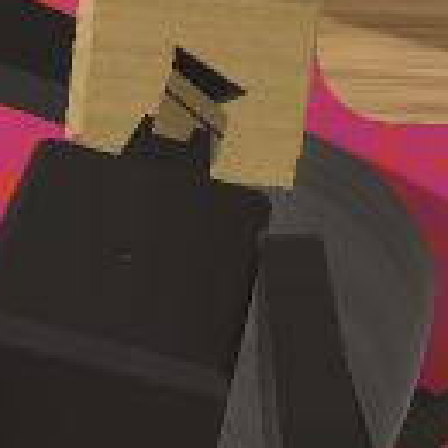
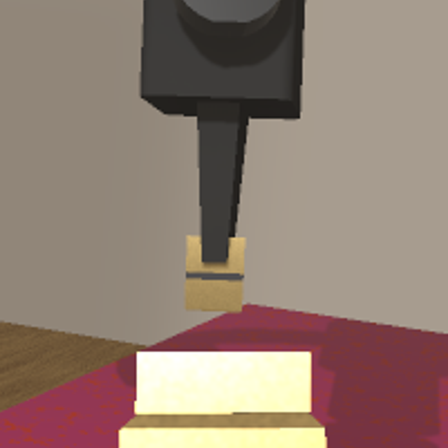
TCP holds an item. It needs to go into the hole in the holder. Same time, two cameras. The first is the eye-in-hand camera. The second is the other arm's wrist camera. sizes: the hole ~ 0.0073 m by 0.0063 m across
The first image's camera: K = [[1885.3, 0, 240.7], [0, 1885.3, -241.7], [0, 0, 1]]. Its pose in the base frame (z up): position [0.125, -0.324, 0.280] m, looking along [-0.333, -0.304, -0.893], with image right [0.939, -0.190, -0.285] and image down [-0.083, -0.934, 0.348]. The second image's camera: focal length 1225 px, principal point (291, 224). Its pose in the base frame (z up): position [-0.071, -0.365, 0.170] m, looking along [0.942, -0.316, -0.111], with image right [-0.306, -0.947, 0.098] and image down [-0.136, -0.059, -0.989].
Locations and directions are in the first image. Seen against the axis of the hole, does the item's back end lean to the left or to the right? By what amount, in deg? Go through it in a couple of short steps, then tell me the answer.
Tip at (187, 104)
30 mm back along its center line: (118, 308)
If it were straight, that would be at (191, 301)
The difference has a component of 73.8 px to the left
At about 13.78 px/mm, that's 73.8 / 13.78 = 5.4 mm
Its back end leans asin(5.4 / 30) = 10° that way, so its tip points to the right
Answer: 10° left
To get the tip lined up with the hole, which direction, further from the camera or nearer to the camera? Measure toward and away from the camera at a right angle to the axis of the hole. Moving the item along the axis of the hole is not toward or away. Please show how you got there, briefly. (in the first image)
The first image: tip at (187, 104), hole at (196, 88)
The second image: tip at (215, 310), hole at (226, 360)
Let g be the gap along the axis, d the offset away from the first image's camera, and s the offset to the right in the first image
s ≈ -0.9 mm
In the first image it looks 1.3 mm out along the axis: 0.46 g + 0.89 d + 0.01 s = 1.3
In the second image it looks 5.7 mm out along the axis: 1.0 g - 0.01 d - 0.09 s = 5.7
Solving: g = 5.6 mm, d = -1.4 mm
Answer: further
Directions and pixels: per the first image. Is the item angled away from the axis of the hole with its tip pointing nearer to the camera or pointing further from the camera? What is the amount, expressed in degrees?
1° nearer
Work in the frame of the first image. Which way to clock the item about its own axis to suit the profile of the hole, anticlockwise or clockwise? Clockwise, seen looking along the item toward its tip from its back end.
anticlockwise
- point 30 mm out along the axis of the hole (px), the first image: (203, 274)
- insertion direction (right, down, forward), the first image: [-0.04, -0.30, 0.95]
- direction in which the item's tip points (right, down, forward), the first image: [0.14, -0.32, 0.94]
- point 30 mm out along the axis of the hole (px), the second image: (227, 110)
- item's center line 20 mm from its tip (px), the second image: (222, 138)
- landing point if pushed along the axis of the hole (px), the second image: (214, 359)
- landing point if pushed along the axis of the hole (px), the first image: (186, 74)
